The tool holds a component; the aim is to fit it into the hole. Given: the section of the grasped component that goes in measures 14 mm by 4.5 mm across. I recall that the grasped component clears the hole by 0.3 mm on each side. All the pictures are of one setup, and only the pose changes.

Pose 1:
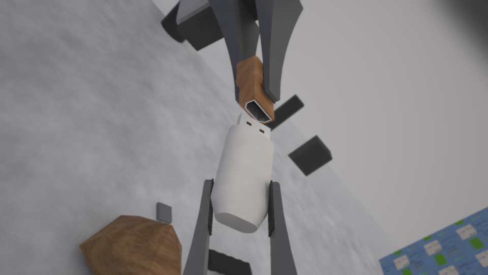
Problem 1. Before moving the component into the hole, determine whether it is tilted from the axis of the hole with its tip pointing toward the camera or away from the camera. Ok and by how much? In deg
11° away

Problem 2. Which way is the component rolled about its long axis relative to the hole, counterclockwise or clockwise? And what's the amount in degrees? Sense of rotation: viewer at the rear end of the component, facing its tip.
27° counterclockwise

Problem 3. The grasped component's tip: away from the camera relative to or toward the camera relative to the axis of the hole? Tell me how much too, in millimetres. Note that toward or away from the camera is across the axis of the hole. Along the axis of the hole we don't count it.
2.8 mm toward

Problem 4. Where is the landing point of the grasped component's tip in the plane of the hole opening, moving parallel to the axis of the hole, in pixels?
(253, 108)

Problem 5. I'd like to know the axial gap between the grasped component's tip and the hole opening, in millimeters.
7.9

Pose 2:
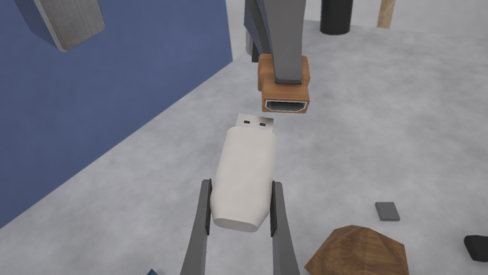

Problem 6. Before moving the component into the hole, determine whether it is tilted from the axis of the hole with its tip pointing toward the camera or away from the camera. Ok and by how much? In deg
7° away

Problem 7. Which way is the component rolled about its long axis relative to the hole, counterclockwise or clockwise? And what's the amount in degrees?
0°

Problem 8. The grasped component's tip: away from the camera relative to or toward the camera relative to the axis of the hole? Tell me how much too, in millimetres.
4.5 mm away

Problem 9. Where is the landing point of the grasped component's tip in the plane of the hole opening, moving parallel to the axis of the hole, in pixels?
(255, 115)

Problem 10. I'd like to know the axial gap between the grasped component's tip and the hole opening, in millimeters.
2.2

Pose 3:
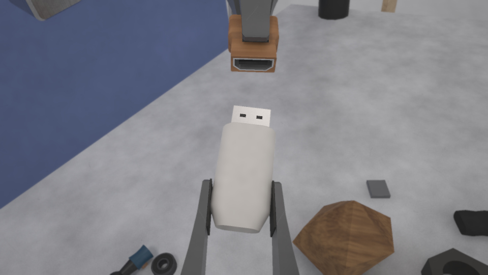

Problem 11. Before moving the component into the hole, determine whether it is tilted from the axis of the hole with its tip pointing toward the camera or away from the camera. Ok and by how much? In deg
3° toward

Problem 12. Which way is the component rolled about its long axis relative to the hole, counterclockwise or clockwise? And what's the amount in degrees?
1° clockwise

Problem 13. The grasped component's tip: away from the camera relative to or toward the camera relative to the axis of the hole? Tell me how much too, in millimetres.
8.1 mm away

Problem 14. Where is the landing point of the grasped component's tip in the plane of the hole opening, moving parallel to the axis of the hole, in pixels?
(251, 79)

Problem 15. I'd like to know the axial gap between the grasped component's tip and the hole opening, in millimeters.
16.2

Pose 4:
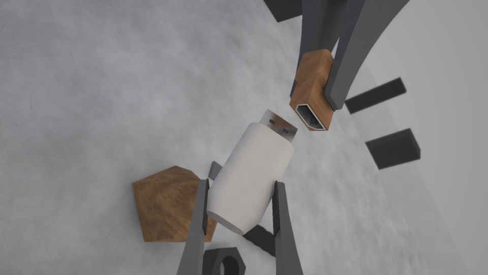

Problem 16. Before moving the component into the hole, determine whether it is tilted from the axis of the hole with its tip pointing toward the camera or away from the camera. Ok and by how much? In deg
8° away

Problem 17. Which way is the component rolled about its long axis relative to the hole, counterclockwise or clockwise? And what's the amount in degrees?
35° counterclockwise

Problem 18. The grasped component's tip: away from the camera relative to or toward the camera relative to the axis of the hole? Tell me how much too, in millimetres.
6.9 mm away

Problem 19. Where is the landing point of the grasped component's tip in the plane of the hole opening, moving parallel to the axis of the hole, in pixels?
(281, 118)

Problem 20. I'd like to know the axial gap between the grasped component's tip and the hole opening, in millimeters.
1.3

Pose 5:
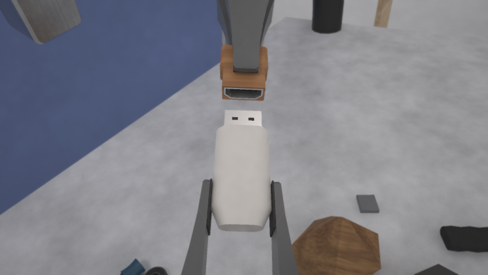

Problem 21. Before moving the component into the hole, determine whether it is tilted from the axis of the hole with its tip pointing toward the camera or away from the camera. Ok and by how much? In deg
0°

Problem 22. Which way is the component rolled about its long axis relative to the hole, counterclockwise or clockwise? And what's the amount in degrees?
0°

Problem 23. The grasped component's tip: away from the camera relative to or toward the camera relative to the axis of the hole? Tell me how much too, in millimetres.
0.0 mm

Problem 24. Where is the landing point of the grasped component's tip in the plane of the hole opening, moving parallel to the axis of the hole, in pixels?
(243, 93)

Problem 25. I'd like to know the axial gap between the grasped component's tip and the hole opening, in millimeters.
10.4

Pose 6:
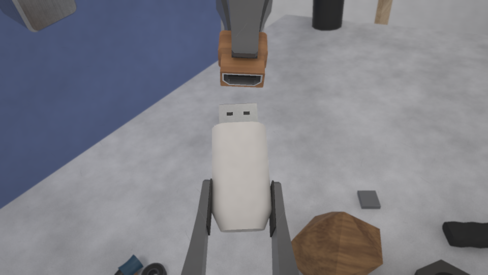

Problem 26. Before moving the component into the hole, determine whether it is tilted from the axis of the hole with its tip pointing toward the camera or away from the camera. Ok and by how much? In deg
10° toward

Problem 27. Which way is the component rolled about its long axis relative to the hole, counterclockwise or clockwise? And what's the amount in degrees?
4° counterclockwise

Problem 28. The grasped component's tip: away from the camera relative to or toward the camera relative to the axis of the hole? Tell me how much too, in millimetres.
0.8 mm away

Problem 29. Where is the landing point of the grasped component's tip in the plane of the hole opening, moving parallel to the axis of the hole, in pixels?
(238, 81)

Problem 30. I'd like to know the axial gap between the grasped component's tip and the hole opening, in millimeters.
13.1

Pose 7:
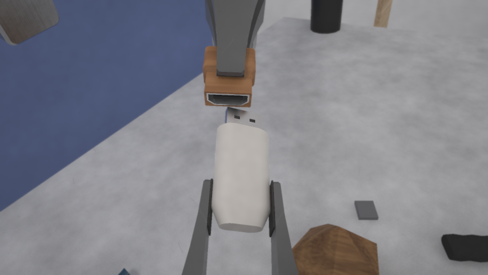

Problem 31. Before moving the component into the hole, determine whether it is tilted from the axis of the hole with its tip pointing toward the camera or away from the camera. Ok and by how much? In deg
0°

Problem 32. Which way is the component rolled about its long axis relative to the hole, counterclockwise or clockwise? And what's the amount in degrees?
17° clockwise

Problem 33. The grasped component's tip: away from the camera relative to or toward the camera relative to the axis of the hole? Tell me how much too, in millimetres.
6.5 mm away

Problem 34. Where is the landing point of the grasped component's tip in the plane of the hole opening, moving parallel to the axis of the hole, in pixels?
(243, 111)

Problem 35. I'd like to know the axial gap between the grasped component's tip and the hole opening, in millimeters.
1.2

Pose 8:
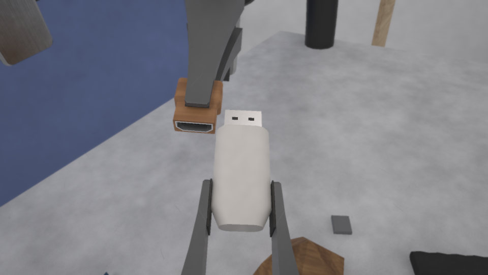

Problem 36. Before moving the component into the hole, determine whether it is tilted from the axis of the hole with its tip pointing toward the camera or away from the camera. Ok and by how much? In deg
1° toward

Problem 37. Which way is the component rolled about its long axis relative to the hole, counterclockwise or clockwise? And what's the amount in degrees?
1° counterclockwise

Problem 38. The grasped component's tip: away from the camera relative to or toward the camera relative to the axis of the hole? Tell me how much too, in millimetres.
14.1 mm toward

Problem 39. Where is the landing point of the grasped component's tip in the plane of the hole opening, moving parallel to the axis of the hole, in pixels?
(243, 111)

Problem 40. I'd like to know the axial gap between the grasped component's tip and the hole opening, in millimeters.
1.0
